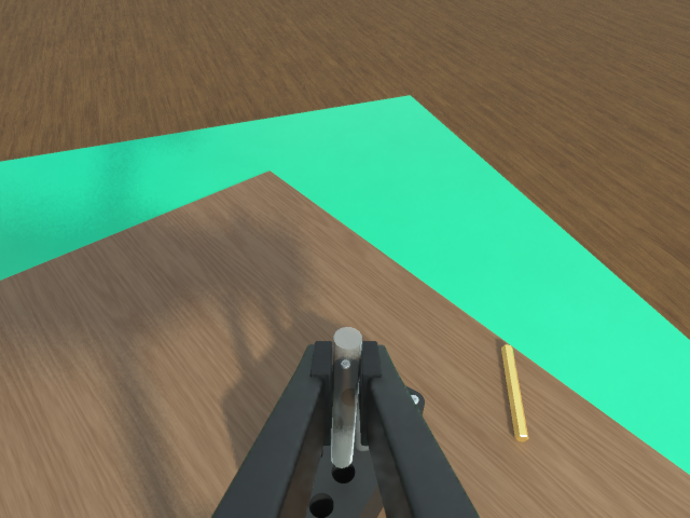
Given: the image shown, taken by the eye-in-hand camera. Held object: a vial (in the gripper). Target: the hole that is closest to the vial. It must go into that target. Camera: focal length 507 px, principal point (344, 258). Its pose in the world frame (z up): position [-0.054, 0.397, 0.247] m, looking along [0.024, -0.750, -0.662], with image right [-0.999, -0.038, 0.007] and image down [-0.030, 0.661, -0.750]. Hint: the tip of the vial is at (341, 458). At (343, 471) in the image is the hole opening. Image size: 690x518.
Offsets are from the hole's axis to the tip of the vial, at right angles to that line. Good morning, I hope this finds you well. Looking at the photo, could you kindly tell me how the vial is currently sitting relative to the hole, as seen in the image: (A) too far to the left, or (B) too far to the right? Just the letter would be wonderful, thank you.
A
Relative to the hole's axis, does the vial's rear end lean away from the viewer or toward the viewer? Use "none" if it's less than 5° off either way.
none
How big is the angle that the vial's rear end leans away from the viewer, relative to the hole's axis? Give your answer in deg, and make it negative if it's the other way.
0
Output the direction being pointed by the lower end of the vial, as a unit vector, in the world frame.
[0.02, 0.00, -1.00]
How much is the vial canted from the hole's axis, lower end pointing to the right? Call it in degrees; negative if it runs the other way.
-1
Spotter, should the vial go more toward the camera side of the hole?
No
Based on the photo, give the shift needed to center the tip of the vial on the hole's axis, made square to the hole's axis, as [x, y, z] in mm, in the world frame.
[-0.7, -1.1, 0.0]
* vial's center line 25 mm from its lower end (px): (343, 425)
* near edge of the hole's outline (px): (343, 483)
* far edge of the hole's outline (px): (343, 460)
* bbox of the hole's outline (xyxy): [331, 460, 355, 483]
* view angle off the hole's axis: 26°
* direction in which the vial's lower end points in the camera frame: [-0.03, 0.75, 0.66]
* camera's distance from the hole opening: 23.0 cm
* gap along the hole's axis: 13 mm
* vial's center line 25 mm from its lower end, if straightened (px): (341, 425)
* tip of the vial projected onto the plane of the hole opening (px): (341, 474)
